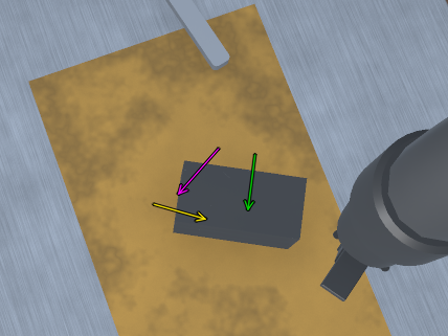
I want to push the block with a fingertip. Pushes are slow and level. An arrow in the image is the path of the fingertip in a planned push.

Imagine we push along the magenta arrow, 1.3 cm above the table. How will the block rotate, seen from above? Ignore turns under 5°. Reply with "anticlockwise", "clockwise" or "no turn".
anticlockwise
